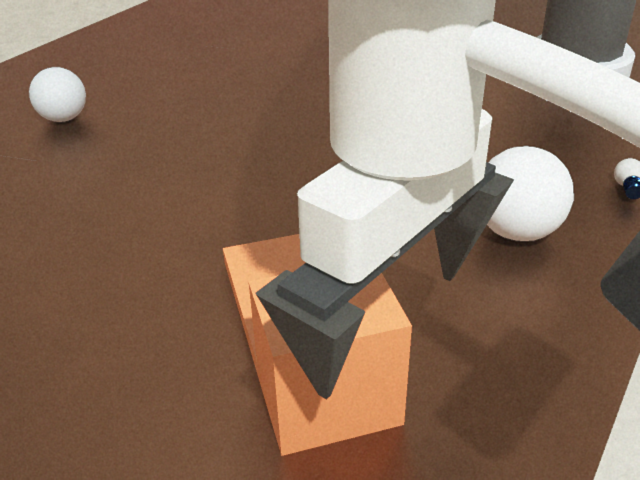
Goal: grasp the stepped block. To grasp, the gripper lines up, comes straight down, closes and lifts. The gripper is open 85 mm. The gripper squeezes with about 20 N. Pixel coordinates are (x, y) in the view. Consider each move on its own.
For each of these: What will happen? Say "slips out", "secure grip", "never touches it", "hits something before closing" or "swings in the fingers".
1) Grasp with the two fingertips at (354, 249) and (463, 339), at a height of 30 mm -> never touches it
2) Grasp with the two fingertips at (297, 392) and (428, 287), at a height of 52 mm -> slips out
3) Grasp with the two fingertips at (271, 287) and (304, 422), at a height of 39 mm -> secure grip
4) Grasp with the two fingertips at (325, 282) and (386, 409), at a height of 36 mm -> secure grip
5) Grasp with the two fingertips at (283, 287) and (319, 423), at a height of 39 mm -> secure grip
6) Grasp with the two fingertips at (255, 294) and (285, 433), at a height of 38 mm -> secure grip
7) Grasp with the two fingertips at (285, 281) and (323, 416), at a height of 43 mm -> secure grip
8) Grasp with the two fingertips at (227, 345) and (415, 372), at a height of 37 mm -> secure grip
